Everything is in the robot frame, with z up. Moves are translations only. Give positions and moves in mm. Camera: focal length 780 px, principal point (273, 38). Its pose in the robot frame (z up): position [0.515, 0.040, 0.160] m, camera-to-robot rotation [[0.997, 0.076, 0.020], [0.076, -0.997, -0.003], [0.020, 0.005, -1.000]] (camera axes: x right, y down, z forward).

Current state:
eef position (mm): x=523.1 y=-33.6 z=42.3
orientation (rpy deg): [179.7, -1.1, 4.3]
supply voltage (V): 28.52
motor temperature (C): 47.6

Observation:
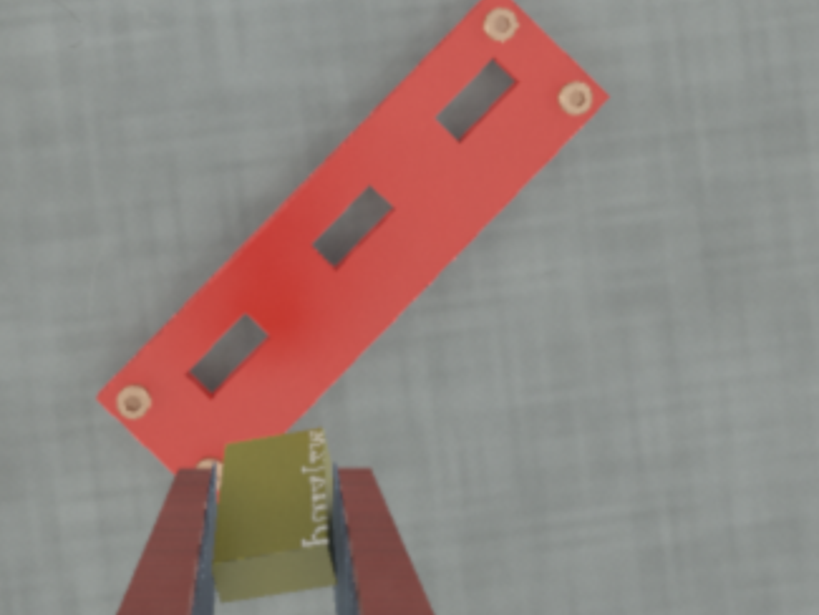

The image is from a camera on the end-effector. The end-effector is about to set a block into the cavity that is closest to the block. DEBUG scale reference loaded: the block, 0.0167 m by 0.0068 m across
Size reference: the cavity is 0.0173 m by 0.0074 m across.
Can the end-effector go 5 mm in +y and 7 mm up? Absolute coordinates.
x=523.1 y=-28.6 z=49.3
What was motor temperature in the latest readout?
47.6 C
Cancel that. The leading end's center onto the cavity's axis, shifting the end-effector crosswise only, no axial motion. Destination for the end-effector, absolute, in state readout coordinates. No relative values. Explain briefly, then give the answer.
Now at x=523.1 y=-33.6 z=42.3
Move by x=-9.8 y=5.5 z=0.0
x: 523.1 - 9.8 = 513.3
y: -33.6 + 5.5 = -28.1
z: 42.3 + 0.0 = 42.3
Answer: x=513.3 y=-28.1 z=42.3
